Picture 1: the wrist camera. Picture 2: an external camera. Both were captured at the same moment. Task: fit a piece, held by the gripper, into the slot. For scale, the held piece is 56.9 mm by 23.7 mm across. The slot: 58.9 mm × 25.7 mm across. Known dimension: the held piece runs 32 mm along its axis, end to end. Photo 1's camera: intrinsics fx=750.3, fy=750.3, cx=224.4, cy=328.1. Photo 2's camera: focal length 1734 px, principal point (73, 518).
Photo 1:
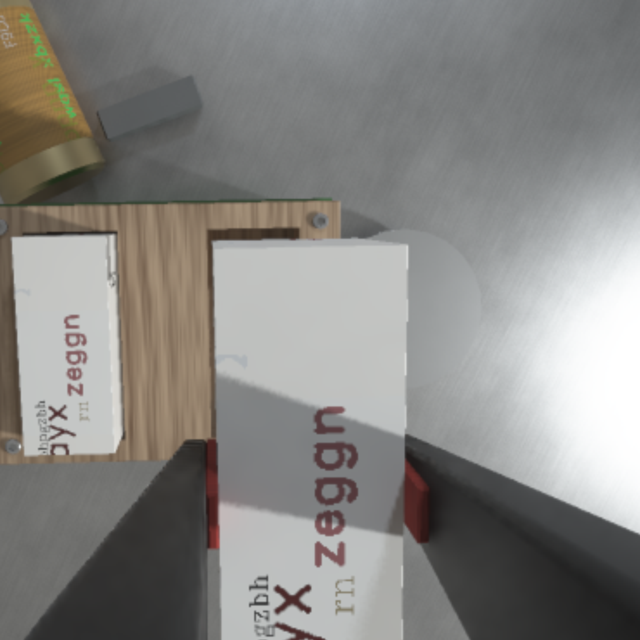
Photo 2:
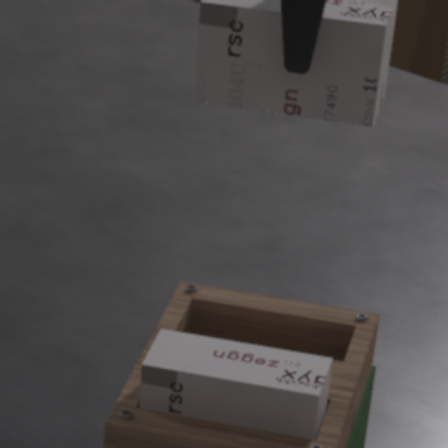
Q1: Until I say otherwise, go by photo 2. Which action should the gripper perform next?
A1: It's lined up and straight, so slide it straight in.
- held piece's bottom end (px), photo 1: (285, 408)
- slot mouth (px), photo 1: (254, 334)
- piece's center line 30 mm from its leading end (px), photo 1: (309, 466)
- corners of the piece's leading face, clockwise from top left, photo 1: (212, 240), (357, 238), (354, 565), (219, 569)
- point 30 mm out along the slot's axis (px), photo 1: (262, 353)
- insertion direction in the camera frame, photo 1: [-0.02, -0.14, 0.99]
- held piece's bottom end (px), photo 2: (289, 100)
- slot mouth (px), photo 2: (265, 329)
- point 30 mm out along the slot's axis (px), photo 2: (273, 251)
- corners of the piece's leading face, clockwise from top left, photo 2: (210, 74), (384, 98), (372, 127), (193, 101)
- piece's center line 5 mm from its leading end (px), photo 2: (291, 85)
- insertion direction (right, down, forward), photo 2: [-0.02, 0.80, 0.59]
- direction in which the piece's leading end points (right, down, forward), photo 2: [-0.02, 0.80, 0.59]
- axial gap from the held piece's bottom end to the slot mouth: 83.6 mm
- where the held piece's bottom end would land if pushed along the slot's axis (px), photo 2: (266, 328)
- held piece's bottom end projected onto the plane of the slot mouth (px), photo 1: (255, 335)
